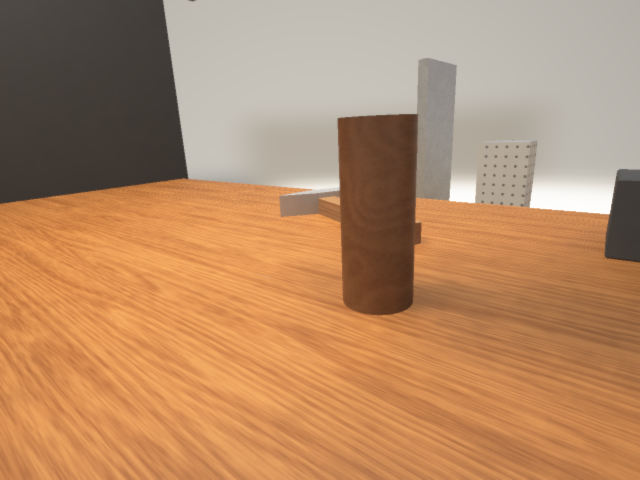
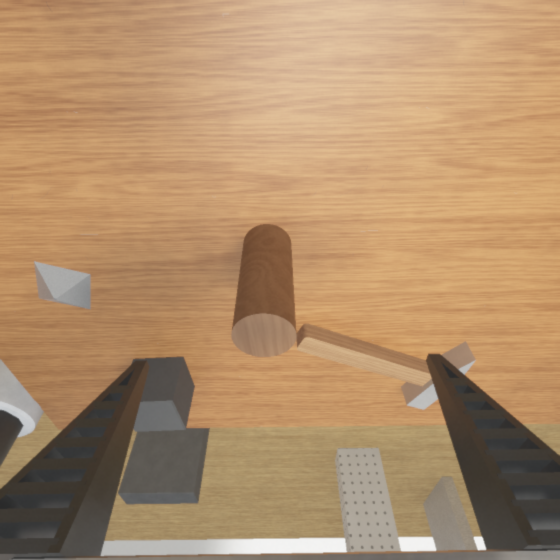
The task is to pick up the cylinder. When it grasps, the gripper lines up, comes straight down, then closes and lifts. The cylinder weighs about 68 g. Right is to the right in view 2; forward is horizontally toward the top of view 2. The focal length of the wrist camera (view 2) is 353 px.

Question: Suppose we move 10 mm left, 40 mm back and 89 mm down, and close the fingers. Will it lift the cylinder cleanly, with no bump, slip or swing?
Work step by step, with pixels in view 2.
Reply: Open fingertips: (185, 289) and (349, 285)
Their height above the table: 63 mm
Way in: clear.
The fingers overlap it by 34 mm from their tips.
Width at the pads: 37 mm
Once gripped, the pads press on it about 10° from head-on.
Weight: about 68 g
Center of mass: (265, 283), 10 mm horizontally from the middle of where it's gripped
The pads can hold that.
Answer: Yes.
